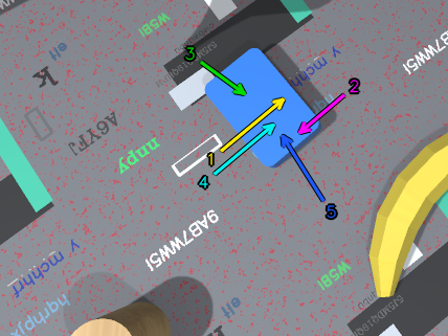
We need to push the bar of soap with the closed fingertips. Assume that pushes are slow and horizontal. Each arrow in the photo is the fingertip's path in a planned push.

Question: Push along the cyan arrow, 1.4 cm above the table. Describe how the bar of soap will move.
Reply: It slides, and turns counterclockwise by about 25° (seen from above).
